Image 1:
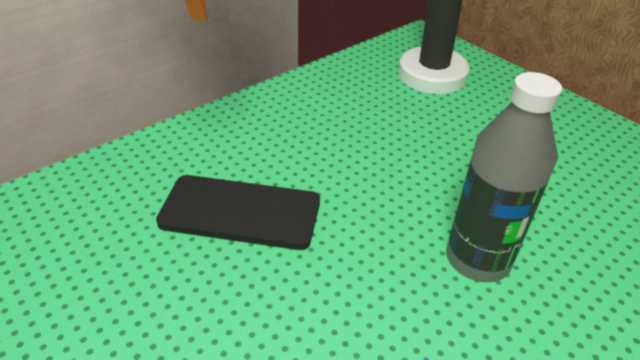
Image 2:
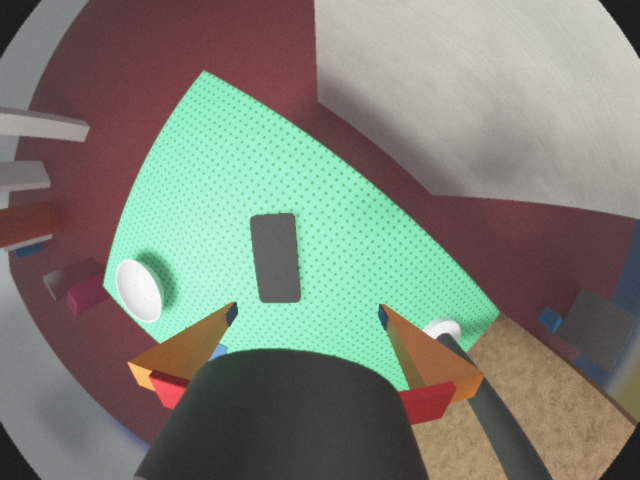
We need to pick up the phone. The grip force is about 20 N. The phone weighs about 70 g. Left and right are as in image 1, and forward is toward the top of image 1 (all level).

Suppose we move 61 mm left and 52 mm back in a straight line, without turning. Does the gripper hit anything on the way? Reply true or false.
false
